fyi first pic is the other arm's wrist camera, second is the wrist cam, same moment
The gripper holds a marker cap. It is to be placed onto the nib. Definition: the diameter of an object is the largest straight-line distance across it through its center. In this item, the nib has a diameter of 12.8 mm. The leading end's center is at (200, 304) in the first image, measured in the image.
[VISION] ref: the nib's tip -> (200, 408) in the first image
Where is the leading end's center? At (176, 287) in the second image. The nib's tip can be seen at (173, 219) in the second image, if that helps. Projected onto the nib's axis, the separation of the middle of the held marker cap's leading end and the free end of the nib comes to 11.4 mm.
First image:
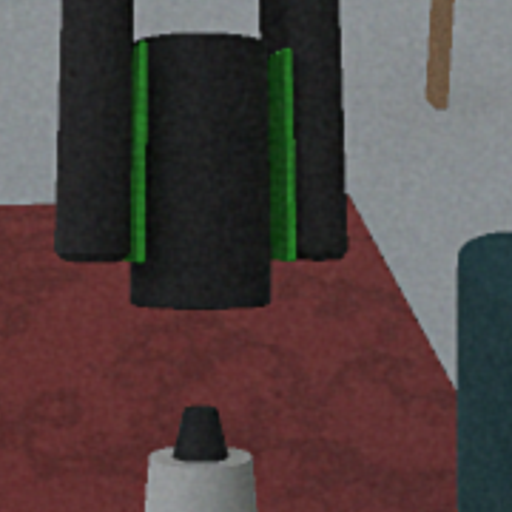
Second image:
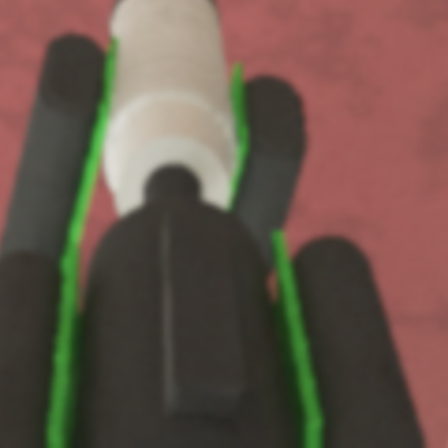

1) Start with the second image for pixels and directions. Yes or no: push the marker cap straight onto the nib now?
Yes. It's lined up and straight, so push it straight on.
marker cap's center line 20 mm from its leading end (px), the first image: (199, 132)
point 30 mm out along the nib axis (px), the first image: (199, 143)
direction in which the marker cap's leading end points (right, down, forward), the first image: [0.00, 0.98, -0.22]
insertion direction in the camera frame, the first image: [0.00, 0.98, -0.22]
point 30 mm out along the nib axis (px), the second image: (182, 430)
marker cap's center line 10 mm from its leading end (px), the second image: (179, 357)
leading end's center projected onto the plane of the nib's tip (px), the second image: (173, 219)
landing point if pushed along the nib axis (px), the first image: (200, 408)
